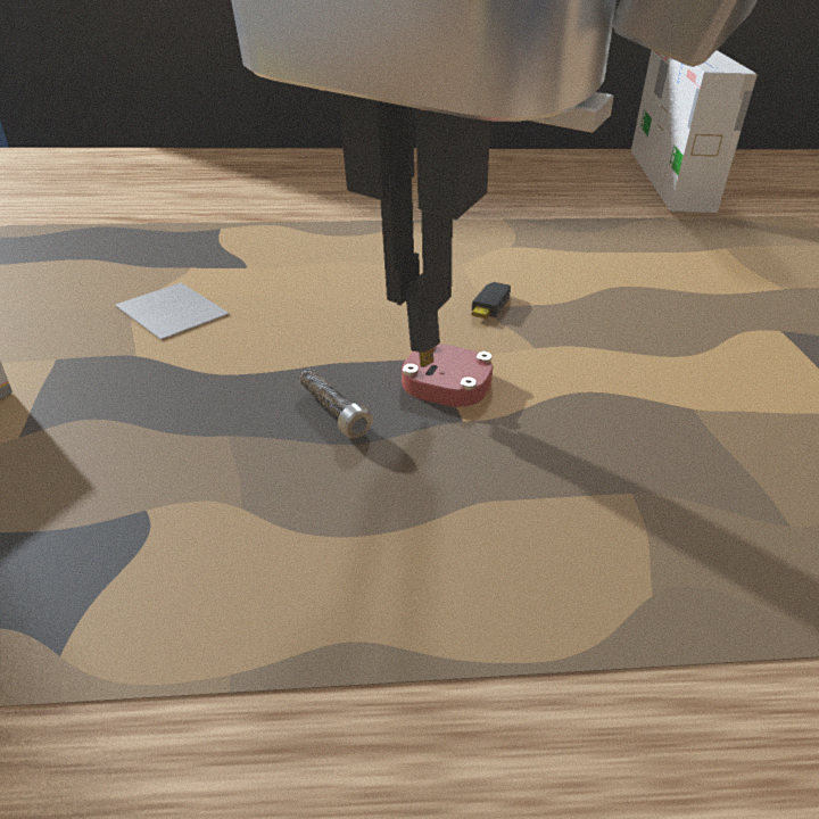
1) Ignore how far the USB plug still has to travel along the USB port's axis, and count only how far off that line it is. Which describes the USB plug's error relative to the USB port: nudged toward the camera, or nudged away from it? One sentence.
It's nudged toward the camera.

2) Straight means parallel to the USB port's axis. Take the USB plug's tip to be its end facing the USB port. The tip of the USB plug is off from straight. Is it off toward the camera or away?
toward

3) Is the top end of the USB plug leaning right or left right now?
Left

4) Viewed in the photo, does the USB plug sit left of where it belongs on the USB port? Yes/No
Yes

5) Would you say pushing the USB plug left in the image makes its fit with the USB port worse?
Yes
